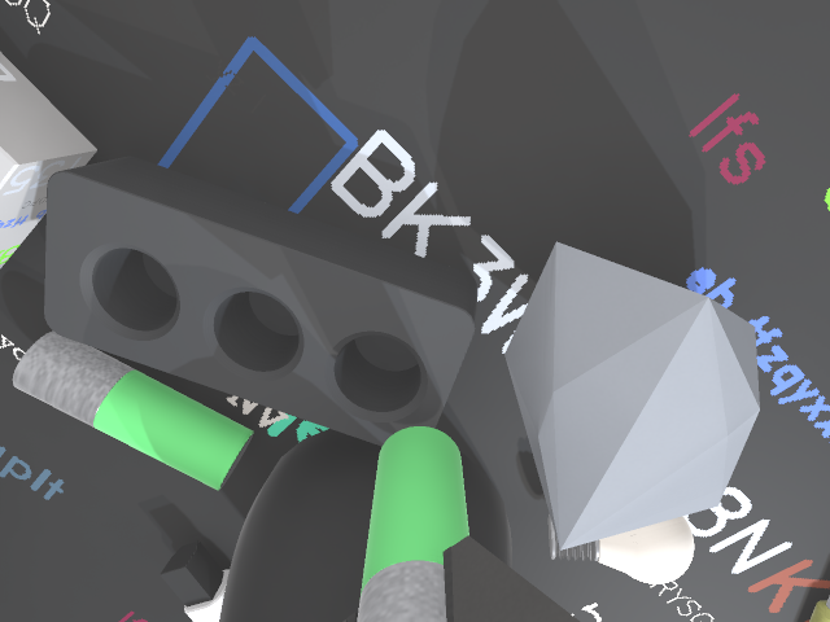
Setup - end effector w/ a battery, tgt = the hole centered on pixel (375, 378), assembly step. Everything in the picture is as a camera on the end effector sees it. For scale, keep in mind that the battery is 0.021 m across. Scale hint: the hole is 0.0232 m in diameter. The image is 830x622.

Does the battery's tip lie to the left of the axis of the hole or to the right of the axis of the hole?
right
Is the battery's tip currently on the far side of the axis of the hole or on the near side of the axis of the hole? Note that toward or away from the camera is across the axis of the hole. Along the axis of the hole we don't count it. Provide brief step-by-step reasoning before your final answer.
Tip at (419, 461), hole at (375, 378)
Gap along the axis ≈ 9.2 mm
Pushed straight in, it lands at (424, 439)
Its miss has a component of 44.8 px to the far side
Scale that way ≈ 3.16 px/mm
Offset = 44.8 / 3.16 = 14.2 mm
=> far side
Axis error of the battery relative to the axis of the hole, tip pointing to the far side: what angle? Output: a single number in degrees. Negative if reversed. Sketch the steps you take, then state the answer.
If it were straight, the battery would be seen about 39° from end-on
It's seen about 35° from end-on
Its tail end leans 39 - 35 = 4° to the near side, so its tip points to the far side
=> 4
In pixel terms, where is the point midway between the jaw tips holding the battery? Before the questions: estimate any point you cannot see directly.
(421, 601)
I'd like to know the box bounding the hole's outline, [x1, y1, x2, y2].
[332, 338, 419, 416]
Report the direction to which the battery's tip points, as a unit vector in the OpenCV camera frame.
[0.01, -0.34, 0.94]
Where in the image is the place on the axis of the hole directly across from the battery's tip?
(368, 397)
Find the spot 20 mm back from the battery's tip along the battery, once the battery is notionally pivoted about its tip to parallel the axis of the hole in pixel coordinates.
(408, 519)
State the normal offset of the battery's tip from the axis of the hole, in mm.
21.9 mm
